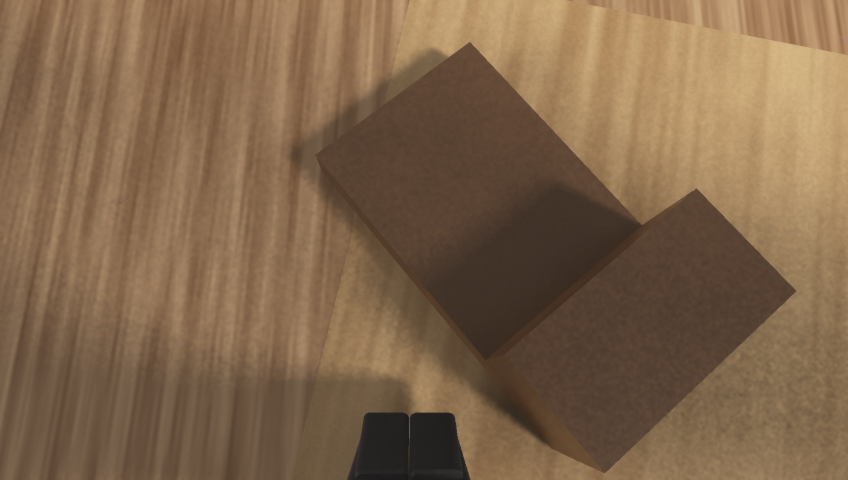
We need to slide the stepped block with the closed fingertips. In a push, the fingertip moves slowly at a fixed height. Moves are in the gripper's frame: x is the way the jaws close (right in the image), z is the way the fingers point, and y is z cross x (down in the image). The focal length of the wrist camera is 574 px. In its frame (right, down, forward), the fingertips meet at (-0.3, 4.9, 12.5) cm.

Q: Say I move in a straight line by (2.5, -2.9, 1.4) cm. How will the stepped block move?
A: It slides along with almost no turn.

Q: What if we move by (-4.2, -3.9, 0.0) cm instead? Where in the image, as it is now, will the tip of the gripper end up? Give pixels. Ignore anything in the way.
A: (203, 289)

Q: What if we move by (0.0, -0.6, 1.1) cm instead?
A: (409, 412)
